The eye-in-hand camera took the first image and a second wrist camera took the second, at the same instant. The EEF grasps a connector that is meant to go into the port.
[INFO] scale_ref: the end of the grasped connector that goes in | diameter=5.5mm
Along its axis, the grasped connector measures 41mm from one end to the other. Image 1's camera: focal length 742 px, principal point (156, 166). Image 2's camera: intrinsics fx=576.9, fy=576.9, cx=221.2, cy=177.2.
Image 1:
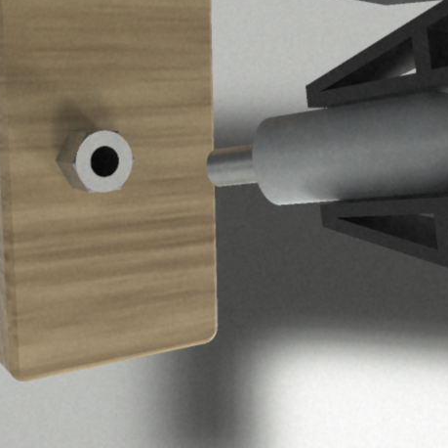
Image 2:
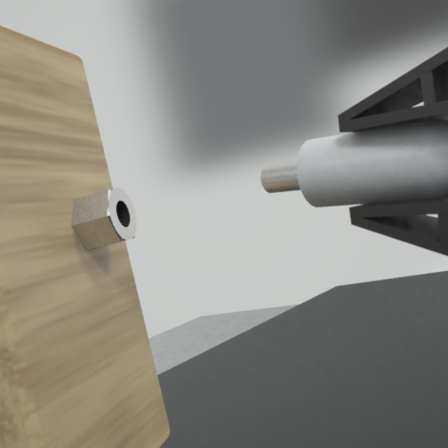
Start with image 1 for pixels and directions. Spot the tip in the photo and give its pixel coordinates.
(212, 168)
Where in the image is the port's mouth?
(104, 161)
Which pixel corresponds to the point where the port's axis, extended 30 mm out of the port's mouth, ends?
(185, 175)
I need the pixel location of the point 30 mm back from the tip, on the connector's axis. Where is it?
(409, 144)
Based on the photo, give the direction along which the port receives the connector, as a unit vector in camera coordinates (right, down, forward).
[-0.47, -0.08, 0.88]
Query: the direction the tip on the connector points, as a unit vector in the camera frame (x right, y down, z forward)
[-0.76, 0.10, 0.64]
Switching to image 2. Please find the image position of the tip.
(266, 179)
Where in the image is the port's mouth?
(123, 213)
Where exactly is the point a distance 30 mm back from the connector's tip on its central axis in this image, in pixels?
(418, 160)
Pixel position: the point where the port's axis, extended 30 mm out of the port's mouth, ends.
(254, 177)
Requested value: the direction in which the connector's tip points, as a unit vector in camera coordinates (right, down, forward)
[-0.76, 0.10, 0.64]
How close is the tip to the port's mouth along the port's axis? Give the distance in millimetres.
32.9 mm
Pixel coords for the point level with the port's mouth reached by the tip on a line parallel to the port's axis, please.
(117, 219)
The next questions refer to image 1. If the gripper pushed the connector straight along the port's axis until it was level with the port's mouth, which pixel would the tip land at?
(119, 154)
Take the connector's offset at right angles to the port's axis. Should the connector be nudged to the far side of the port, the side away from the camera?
No
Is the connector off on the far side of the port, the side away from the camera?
Yes
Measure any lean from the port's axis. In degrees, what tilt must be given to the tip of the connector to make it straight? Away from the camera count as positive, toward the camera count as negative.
+20.8°
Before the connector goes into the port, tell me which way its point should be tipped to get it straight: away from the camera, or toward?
Away
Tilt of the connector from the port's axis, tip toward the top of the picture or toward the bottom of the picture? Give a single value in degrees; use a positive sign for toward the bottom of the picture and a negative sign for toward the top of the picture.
12.8
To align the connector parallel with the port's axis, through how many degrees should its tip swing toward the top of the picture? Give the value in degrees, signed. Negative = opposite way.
12.8
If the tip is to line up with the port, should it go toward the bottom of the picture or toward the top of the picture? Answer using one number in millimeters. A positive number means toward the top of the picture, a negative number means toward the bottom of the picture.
-1.8
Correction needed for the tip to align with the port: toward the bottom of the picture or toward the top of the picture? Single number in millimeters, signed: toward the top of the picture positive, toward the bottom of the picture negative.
-1.8
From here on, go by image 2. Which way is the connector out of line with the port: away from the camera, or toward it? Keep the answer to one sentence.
It is out of line toward the camera.
